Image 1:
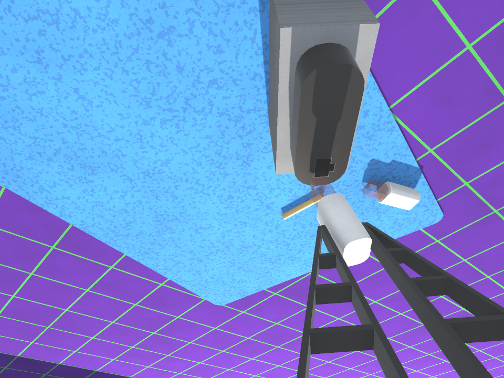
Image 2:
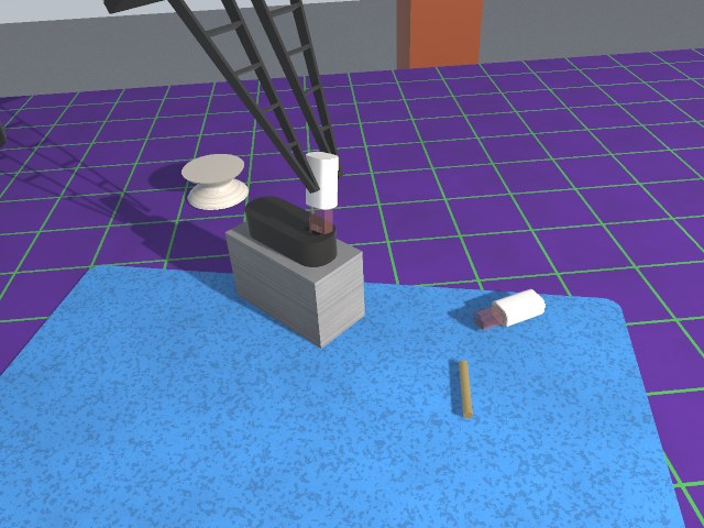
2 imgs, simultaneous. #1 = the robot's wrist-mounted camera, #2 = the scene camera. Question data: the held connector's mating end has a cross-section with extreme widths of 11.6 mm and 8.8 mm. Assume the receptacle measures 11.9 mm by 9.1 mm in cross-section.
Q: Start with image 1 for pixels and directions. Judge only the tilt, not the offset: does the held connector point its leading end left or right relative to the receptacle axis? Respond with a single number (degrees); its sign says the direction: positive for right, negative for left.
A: -13
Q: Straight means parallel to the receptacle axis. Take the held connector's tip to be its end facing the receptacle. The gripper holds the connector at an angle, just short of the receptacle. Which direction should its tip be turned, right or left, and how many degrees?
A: Right, 13 degrees
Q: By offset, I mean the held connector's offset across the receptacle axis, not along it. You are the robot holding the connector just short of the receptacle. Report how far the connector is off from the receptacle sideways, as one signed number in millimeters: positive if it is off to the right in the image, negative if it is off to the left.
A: -4.6 mm
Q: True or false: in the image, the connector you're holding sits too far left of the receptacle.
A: True
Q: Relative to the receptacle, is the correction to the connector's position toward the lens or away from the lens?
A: Toward the lens
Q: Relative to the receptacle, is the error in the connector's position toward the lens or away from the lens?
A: Away from the lens
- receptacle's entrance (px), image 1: [322, 167]
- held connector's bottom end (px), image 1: [317, 186]
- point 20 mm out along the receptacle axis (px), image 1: [330, 198]
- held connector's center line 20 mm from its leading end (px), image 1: [334, 214]
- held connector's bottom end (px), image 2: [320, 230]
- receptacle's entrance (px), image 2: [314, 230]
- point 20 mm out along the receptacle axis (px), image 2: [311, 199]
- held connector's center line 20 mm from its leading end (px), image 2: [321, 196]
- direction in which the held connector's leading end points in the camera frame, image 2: [-0.03, 0.91, 0.41]
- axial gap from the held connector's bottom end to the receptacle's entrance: 4.4 mm
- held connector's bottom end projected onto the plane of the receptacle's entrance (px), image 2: [321, 236]
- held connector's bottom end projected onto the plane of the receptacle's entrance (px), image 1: [315, 180]
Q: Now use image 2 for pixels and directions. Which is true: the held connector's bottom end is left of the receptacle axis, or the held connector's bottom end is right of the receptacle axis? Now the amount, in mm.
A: right, 3.6 mm
